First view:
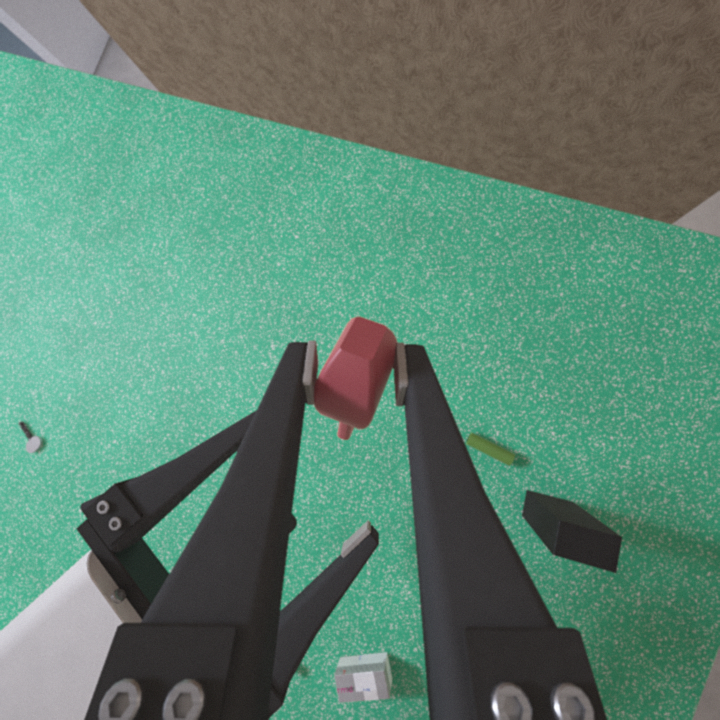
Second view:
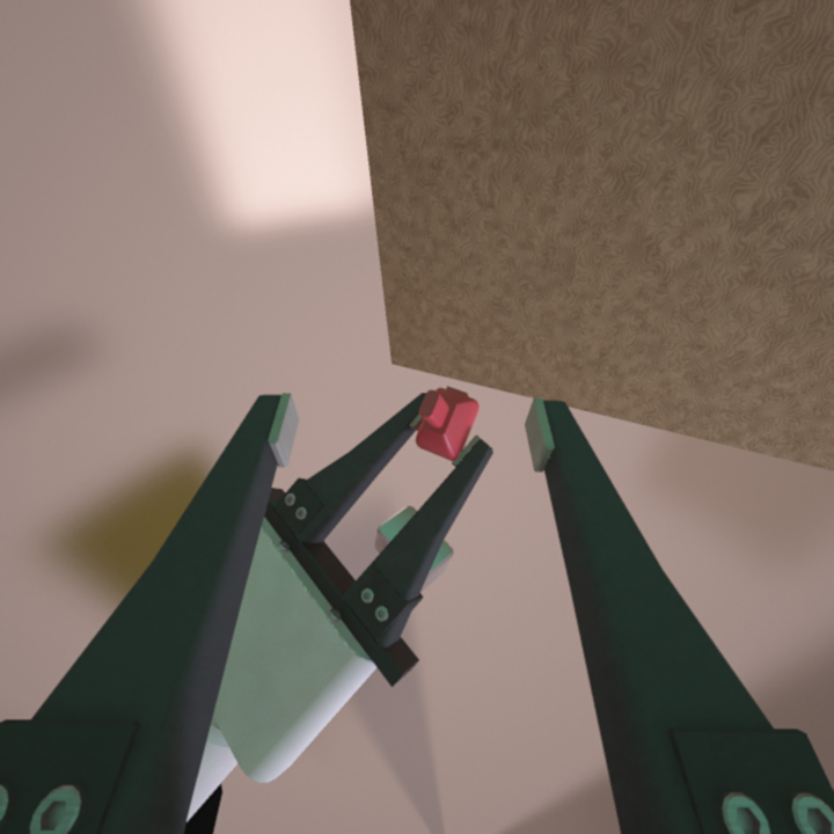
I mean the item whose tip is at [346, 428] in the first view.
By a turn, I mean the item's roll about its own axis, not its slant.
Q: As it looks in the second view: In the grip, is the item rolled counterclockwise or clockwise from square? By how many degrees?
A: counterclockwise, 19.8 deg
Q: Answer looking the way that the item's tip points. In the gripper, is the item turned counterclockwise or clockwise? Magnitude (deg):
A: clockwise, 19.8 deg
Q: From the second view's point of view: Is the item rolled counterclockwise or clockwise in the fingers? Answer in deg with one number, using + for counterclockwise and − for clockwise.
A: 19.8
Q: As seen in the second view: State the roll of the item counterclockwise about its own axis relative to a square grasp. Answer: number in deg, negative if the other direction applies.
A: 19.8
